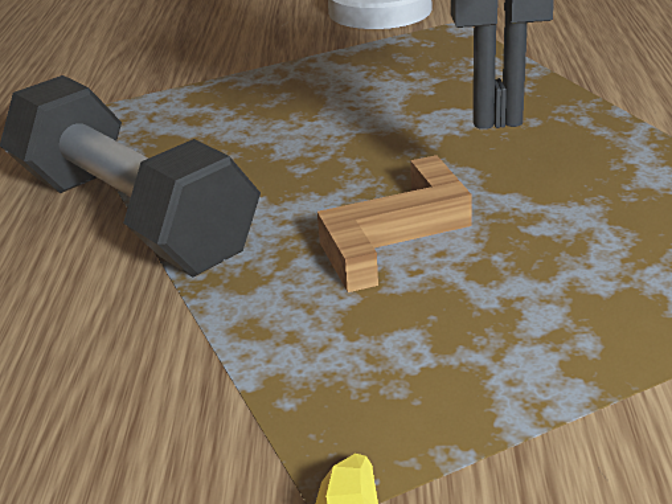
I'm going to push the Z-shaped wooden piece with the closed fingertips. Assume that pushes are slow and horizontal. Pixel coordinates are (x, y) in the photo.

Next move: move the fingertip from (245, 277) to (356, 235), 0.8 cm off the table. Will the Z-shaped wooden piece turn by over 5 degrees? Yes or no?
No
